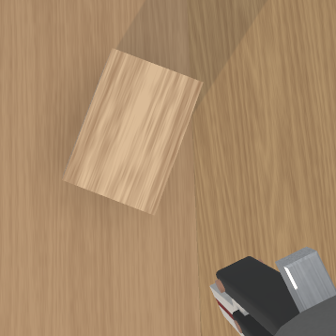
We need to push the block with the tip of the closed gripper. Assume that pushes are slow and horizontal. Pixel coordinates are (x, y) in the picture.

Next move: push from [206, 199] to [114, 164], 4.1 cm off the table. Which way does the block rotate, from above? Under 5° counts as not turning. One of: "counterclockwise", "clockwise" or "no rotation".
clockwise

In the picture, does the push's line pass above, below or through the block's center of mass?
Below it

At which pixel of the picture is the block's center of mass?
[125, 133]

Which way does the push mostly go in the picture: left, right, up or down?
left
